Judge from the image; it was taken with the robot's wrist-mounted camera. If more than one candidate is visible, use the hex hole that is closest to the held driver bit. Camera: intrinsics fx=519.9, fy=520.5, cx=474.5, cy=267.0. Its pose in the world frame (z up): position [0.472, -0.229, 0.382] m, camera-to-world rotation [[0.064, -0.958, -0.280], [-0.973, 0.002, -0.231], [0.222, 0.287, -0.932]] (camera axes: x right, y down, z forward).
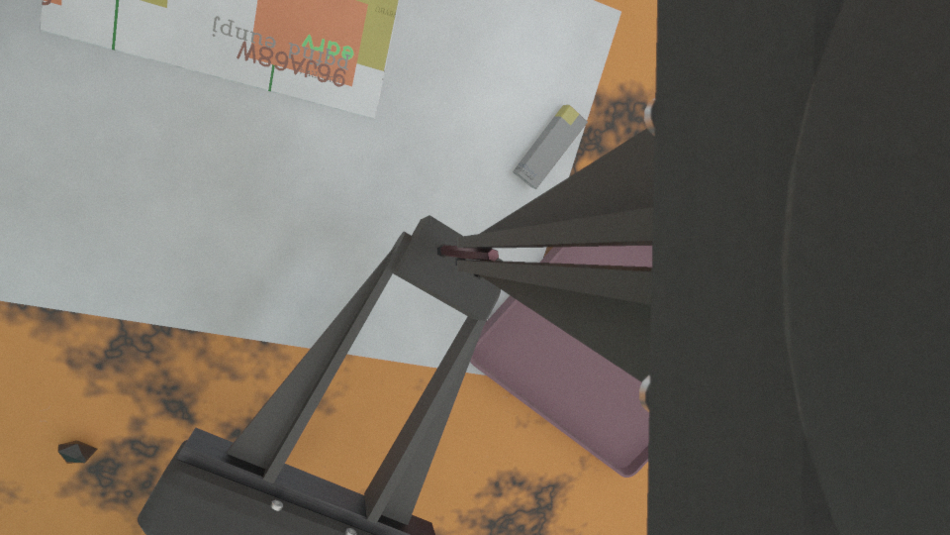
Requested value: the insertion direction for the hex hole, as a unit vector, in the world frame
[-0.31, 0.12, -0.94]
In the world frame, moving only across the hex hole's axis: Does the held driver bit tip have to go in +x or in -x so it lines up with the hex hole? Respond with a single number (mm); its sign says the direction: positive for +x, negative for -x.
0.1
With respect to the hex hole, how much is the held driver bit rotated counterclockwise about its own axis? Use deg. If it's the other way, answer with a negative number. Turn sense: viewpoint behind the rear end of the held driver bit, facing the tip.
11.0
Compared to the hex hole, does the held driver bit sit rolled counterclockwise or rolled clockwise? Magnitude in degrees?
Counterclockwise, 11.0°
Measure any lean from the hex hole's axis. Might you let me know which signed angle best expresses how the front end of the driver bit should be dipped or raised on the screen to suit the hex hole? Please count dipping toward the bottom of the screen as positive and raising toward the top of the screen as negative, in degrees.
+5.8°
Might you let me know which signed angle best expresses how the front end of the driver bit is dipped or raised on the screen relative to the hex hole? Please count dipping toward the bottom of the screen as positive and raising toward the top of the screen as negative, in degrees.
-5.8°
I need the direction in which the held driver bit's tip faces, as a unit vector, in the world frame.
[-0.22, 0.16, -0.96]
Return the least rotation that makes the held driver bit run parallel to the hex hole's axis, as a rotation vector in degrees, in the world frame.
[-2, 5, 1]
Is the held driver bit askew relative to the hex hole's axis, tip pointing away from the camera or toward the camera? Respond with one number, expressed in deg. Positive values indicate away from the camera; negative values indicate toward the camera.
-1.4
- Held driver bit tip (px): x=445, y=250
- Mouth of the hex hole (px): x=442, y=250
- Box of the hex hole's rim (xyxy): [437, 245, 448, 256]
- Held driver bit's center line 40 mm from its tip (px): x=483, y=254
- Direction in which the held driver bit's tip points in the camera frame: [-0.38, -0.06, 0.92]
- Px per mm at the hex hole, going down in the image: 2.4
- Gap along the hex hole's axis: 3.2 mm
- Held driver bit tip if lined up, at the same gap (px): x=445, y=250
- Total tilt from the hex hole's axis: 5.9°
